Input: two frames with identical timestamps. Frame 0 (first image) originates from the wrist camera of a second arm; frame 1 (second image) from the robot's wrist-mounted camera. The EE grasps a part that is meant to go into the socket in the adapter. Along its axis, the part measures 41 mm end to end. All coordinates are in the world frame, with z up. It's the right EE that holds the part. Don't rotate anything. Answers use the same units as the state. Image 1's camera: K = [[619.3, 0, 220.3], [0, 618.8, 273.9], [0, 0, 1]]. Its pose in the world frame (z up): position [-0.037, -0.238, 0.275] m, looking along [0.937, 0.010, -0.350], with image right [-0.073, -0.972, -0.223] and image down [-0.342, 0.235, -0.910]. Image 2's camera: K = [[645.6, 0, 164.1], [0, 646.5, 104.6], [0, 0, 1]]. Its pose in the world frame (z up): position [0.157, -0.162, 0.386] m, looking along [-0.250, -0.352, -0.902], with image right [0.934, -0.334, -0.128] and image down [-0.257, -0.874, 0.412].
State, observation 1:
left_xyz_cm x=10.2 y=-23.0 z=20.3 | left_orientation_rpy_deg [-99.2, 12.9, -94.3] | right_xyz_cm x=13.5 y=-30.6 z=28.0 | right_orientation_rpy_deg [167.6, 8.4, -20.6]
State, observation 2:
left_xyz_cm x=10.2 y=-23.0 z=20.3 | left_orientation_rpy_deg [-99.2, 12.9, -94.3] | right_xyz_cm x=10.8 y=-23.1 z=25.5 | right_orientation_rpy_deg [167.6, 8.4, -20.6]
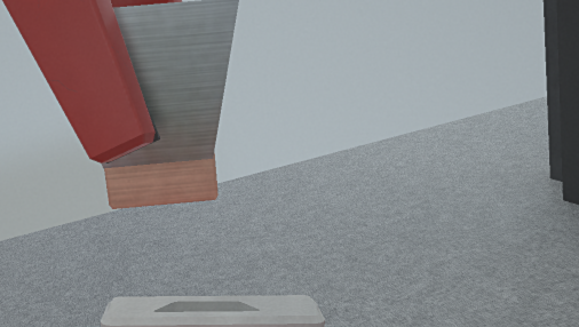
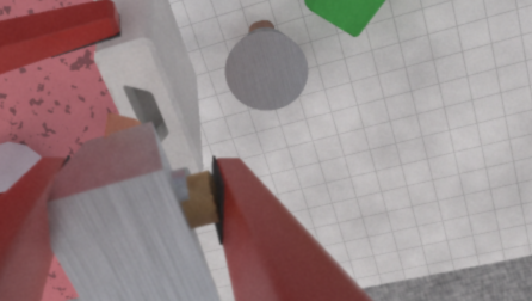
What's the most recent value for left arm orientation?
[-99.2, 12.9, -94.3]
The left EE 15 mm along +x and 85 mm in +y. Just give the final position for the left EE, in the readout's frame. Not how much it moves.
x=11.7 y=-14.5 z=20.3
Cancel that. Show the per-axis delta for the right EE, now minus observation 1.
x=-2.7 y=7.5 z=-2.5
